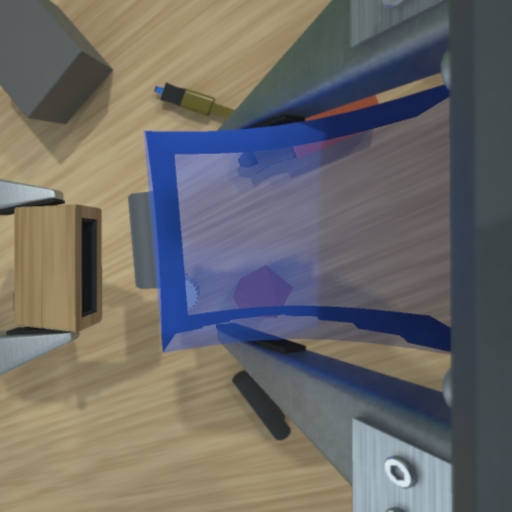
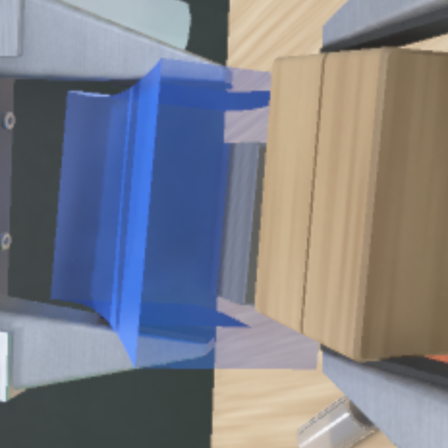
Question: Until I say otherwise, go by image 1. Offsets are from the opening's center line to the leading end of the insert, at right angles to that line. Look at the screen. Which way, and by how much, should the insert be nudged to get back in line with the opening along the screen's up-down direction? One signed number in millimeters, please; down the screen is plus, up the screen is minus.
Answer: +8.6 mm
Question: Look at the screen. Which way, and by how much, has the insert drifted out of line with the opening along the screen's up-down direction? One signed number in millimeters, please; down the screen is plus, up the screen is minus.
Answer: -8.6 mm
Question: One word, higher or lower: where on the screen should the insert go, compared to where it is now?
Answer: lower
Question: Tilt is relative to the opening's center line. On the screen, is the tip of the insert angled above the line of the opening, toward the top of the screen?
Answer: No
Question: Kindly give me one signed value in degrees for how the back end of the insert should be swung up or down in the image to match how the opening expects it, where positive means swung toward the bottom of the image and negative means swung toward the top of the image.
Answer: +4°
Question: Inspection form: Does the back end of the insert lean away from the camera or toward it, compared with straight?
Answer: The back end leans 3° away from the camera.
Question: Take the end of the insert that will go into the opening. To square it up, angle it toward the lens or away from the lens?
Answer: Away from the lens
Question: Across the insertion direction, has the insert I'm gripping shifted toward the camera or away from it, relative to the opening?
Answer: It has shifted away from the camera.
